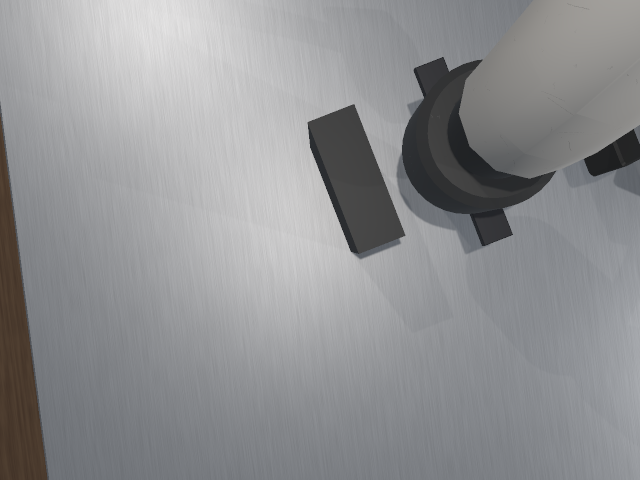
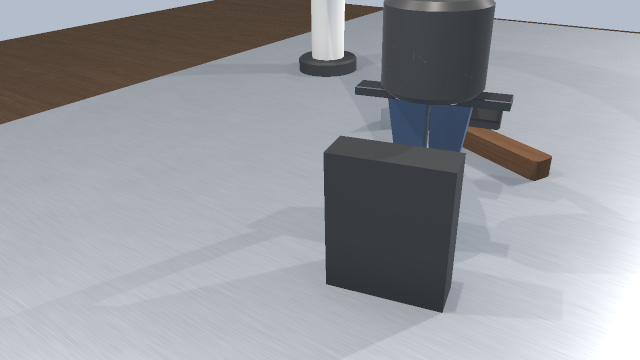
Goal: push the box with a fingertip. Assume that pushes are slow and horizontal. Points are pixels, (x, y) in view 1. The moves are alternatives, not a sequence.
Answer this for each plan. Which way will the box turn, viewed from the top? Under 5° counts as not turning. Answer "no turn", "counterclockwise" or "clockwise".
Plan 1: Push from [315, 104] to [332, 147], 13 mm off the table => no turn
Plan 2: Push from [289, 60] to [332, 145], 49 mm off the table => no turn
